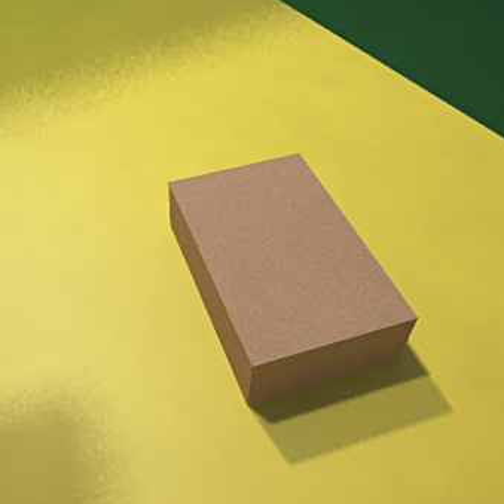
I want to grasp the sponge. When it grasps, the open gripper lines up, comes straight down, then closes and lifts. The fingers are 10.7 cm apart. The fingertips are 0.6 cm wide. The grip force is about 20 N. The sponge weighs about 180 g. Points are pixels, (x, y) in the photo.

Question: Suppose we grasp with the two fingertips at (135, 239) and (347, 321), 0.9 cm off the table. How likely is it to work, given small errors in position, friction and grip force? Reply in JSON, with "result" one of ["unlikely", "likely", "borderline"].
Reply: {"result": "unlikely"}
